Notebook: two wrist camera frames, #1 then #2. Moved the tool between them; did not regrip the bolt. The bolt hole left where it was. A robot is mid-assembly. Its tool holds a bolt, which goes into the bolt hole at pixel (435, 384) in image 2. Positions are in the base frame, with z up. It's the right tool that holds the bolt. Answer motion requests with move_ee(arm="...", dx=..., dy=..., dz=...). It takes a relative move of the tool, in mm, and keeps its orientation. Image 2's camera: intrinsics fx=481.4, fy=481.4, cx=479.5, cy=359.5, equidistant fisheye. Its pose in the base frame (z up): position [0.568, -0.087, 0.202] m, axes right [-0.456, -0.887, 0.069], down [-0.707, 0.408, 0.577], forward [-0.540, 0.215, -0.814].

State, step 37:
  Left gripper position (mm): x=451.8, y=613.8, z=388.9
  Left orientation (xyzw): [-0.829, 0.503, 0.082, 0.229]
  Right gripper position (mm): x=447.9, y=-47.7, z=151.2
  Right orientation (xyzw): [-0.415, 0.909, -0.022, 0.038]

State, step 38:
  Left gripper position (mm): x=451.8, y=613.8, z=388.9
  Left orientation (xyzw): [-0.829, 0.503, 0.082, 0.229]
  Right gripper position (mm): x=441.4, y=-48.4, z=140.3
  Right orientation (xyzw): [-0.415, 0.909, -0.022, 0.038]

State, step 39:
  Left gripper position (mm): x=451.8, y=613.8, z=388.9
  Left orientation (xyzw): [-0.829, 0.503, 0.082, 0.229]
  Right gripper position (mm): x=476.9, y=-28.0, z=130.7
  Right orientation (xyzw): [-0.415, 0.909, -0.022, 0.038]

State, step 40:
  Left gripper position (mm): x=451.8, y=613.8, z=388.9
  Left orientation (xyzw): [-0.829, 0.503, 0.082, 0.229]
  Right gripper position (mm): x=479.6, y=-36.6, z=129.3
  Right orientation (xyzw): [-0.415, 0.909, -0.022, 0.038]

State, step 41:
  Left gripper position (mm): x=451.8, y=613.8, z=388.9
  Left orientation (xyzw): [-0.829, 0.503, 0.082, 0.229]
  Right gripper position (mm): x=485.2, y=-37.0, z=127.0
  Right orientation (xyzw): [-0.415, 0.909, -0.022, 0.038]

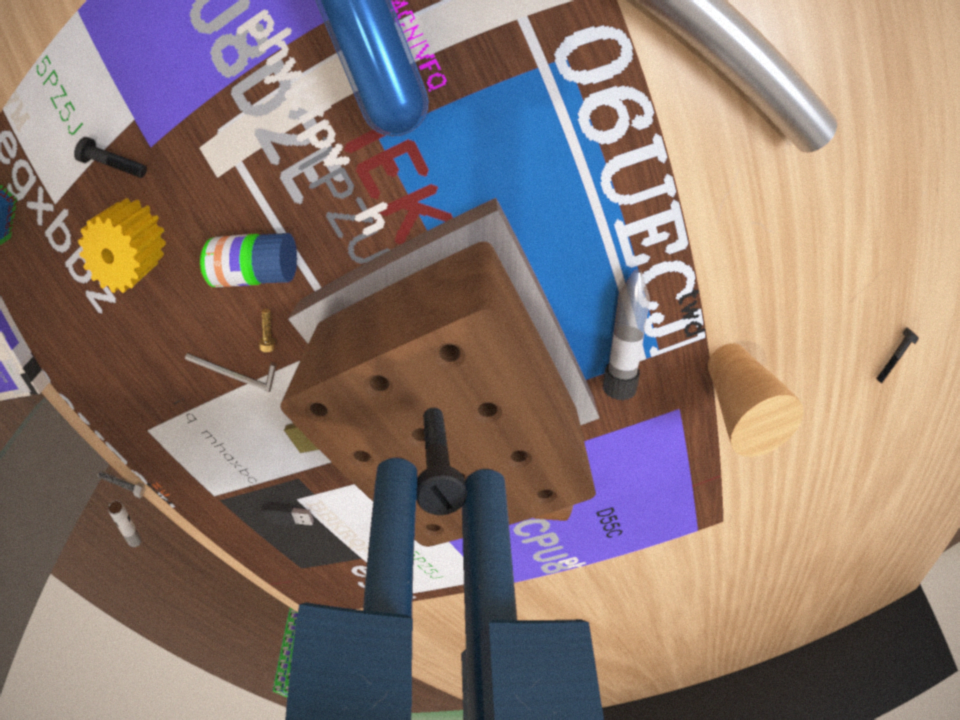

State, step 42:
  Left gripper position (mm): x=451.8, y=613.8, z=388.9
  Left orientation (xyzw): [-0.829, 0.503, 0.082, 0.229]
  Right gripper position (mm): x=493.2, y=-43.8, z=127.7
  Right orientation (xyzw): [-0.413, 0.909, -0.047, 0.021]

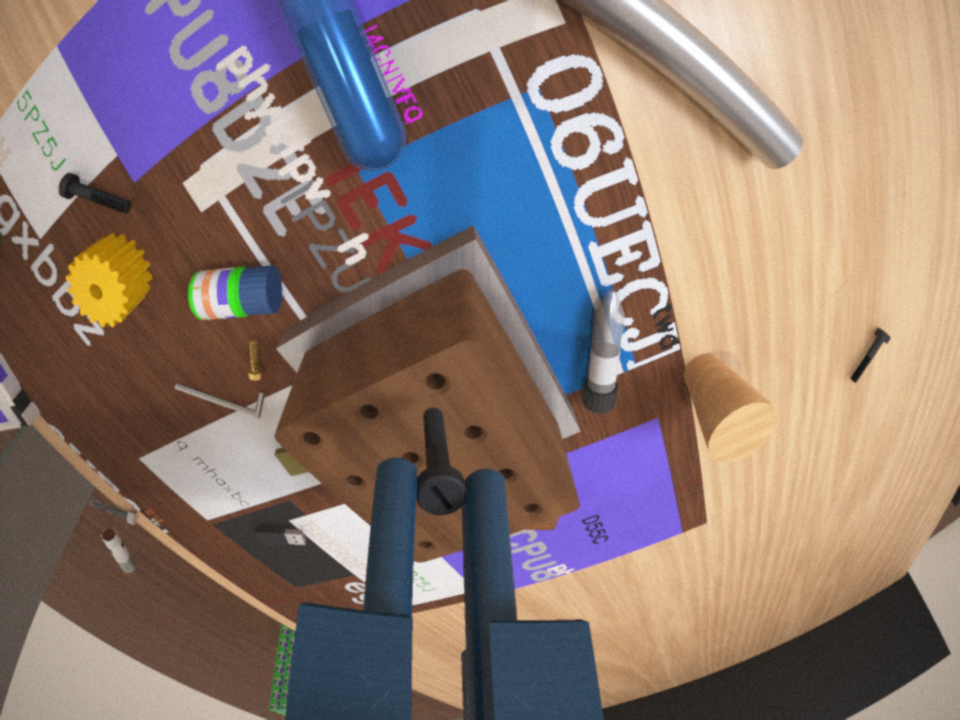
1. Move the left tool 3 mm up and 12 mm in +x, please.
move_ee(arm="left", dx=12.0, dy=0.0, dz=3.0)
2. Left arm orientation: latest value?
[-0.829, 0.503, 0.082, 0.229]
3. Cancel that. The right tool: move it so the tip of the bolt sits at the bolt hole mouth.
move_ee(arm="right", dx=1.9, dy=-1.8, dz=-11.5)
